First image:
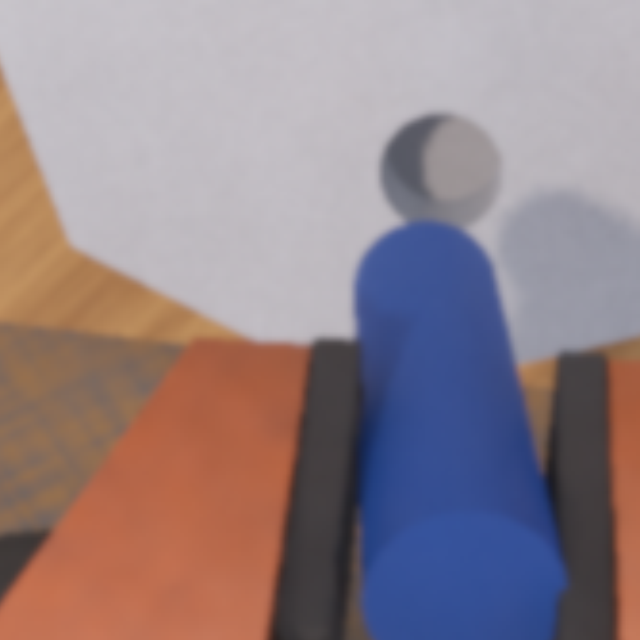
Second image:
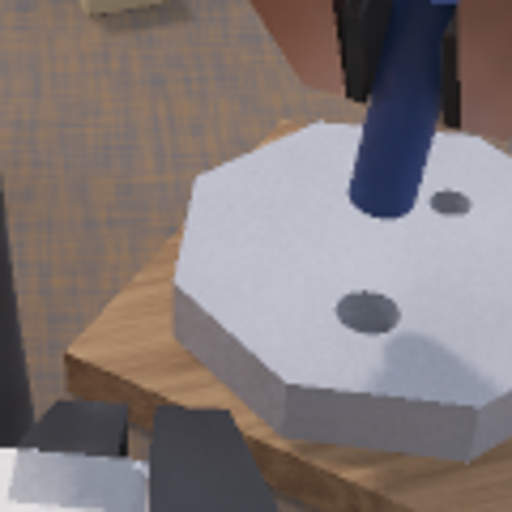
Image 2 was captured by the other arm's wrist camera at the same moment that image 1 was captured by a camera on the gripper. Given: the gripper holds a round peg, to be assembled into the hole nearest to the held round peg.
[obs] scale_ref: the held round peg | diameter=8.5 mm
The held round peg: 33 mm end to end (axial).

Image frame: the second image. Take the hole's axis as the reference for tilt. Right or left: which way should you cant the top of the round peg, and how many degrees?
Left, 4.6 degrees
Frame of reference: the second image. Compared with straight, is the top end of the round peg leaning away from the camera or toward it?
Toward
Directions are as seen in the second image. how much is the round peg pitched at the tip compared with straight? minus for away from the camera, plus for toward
-2.9°
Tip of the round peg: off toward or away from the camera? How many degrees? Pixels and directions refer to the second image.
Away, 2.9°
